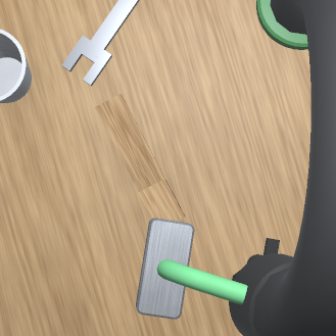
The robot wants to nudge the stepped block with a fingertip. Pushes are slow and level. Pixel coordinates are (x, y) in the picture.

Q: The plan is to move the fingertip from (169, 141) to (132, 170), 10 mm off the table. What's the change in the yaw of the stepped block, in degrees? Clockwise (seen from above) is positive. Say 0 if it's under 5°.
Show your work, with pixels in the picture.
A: In the picture, it goes mostly left.
The center of mass is at (148, 178).
The push's line passes above the center of mass.
Pushing left, above the center of mass, turns it counterclockwise.
Answer: -27
